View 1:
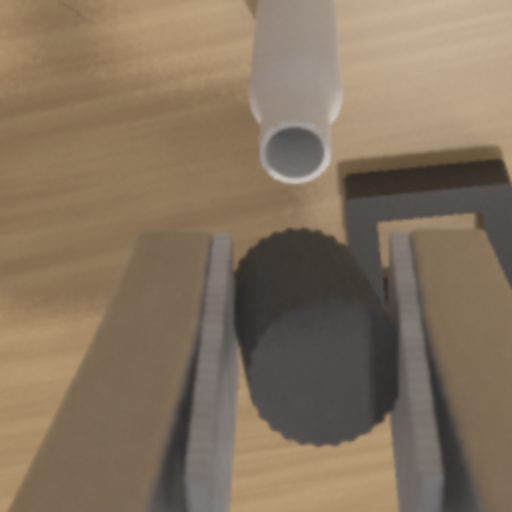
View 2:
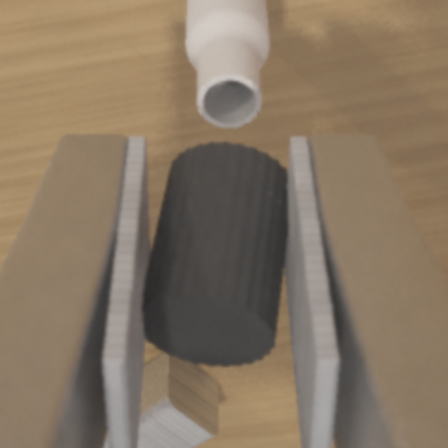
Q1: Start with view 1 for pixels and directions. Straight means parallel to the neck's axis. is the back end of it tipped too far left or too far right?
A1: right

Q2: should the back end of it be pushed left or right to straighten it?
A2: left

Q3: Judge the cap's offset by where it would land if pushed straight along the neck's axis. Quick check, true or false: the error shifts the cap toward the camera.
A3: False

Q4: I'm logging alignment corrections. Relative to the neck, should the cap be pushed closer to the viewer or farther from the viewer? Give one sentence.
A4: It should be pushed closer to the viewer.

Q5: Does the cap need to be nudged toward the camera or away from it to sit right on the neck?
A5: Toward it

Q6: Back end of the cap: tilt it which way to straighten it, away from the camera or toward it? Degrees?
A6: Away from the camera, 15°

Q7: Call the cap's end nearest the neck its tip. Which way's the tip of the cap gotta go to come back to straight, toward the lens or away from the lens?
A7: Toward

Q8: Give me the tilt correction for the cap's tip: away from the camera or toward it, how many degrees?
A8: Toward the camera, 15°
